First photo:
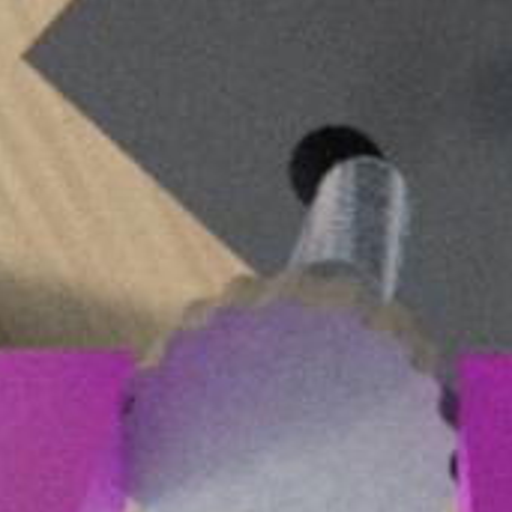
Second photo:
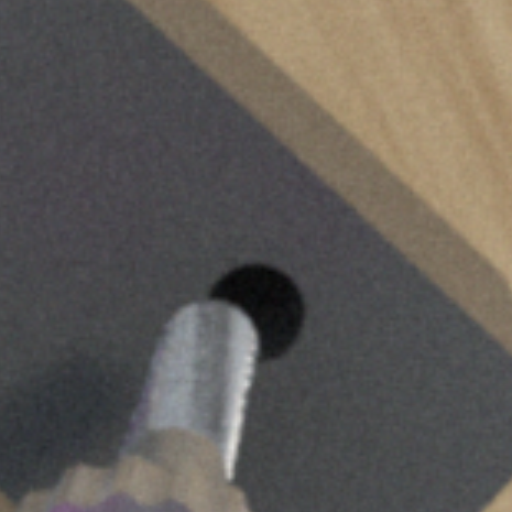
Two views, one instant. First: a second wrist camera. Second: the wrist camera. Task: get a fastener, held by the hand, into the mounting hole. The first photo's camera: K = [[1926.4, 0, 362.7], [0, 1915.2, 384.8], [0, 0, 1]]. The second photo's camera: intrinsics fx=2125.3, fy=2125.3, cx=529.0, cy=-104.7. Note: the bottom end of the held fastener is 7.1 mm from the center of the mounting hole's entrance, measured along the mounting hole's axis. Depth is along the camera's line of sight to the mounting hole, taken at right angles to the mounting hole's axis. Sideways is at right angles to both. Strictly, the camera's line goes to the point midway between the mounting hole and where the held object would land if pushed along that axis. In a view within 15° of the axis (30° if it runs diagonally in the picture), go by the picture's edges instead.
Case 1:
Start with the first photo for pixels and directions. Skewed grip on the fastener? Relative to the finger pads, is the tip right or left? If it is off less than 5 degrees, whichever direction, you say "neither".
neither
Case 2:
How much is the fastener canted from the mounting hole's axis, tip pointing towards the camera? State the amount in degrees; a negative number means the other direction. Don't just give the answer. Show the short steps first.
If it were straight, the fastener would be seen about 20° from end-on
It's seen about 15° from end-on
Its rear end leans 20 - 15 = 5° towards the camera, so its tip points away from the camera
Answer: -5
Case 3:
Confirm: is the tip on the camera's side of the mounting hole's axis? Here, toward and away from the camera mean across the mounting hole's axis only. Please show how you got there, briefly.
Tip at (365, 202), mounting hole at (337, 172)
Gap along the axis ≈ 7.1 mm
Pushed straight in, it lands at (377, 167)
Its miss has a component of 19.1 px towards the camera
Scale that way ≈ 14.23 px/mm
Offset = 19.1 / 14.23 = 1.3 mm
Answer: yes
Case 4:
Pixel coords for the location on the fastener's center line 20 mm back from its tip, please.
(336, 294)
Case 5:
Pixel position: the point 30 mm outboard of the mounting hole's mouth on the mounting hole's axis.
(262, 349)
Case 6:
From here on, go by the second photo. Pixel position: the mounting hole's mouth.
(255, 313)
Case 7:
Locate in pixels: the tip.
(209, 344)
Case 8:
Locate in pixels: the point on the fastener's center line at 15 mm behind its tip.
(187, 426)
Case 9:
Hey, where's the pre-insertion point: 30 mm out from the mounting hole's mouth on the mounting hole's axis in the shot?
(244, 432)
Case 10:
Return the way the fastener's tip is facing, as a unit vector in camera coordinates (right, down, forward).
[-0.07, -0.09, 0.99]
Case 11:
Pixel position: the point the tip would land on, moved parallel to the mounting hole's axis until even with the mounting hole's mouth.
(214, 320)
